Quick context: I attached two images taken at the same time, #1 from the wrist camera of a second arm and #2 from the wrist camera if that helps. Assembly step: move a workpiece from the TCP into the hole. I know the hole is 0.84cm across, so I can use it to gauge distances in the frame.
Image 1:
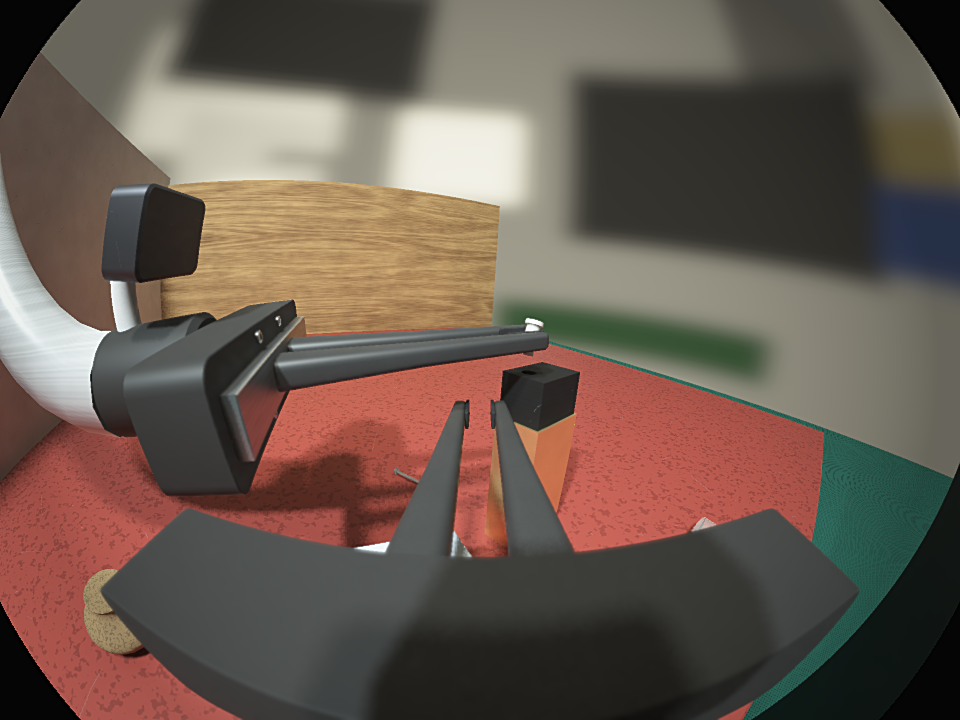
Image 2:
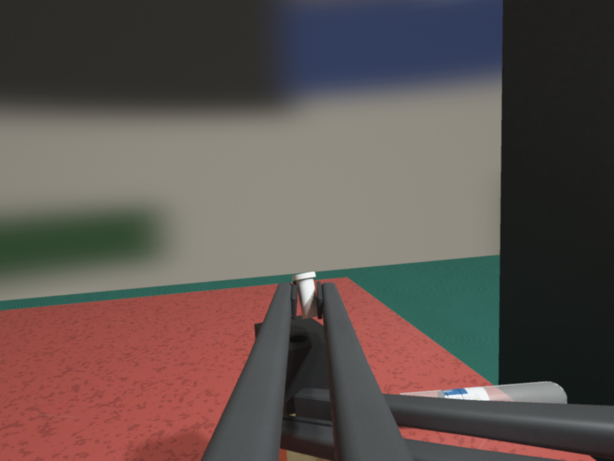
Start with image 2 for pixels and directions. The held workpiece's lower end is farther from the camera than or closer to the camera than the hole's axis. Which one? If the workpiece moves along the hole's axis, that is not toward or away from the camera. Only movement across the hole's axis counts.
Closer

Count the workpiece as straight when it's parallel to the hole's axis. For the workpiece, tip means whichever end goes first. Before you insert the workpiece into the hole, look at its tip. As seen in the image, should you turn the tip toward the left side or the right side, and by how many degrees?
The left side, 8 degrees

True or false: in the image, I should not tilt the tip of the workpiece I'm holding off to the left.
False

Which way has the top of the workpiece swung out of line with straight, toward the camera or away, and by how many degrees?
Away from the camera, 16°

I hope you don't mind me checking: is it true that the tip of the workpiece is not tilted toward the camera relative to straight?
No
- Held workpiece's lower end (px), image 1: [526, 354]
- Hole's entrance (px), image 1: [529, 372]
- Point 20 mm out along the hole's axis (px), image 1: [532, 335]
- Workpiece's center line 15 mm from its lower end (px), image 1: [533, 326]
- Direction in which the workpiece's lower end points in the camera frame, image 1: [-0.27, 0.96, 0.00]
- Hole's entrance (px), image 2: [298, 338]
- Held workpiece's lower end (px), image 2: [311, 317]
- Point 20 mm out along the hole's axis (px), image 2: [295, 292]
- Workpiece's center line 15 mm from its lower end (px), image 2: [304, 280]
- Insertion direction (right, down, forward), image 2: [0.05, 0.99, 0.13]
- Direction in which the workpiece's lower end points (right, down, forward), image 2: [0.18, 0.97, -0.15]
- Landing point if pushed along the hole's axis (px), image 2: [312, 344]
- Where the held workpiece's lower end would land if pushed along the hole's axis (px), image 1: [523, 376]
